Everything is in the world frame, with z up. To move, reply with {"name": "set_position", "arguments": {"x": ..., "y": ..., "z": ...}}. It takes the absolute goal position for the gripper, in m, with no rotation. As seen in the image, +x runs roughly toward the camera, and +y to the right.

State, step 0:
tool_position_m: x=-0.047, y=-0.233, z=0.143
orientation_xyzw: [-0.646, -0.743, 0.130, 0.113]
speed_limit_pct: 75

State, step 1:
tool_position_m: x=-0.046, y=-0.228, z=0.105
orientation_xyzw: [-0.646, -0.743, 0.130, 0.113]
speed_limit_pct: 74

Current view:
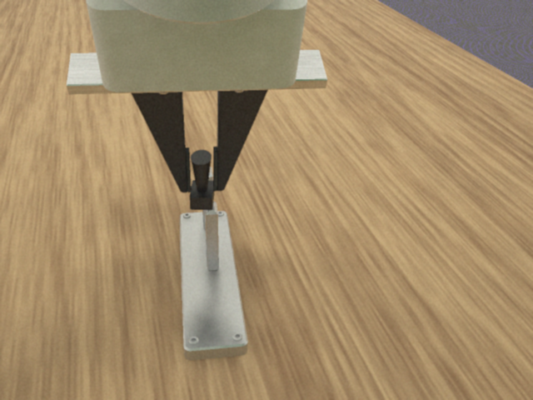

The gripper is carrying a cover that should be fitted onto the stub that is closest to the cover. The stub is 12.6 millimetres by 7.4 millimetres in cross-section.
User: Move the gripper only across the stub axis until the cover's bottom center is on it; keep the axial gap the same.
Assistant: {"name": "set_position", "arguments": {"x": -0.042, "y": -0.223, "z": 0.105}}

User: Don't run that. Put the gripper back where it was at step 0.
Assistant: {"name": "set_position", "arguments": {"x": -0.047, "y": -0.233, "z": 0.143}}

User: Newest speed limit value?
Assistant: 74%

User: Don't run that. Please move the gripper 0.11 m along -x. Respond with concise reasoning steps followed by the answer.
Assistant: Now at x=-0.046, y=-0.228, z=0.105
Move by x=-0.110, y=0.000, z=0.000
x: -0.046 - 0.110 = -0.156
y: -0.228 + 0.000 = -0.228
z: 0.105 + 0.000 = 0.105
So: {"name": "set_position", "arguments": {"x": -0.156, "y": -0.228, "z": 0.105}}
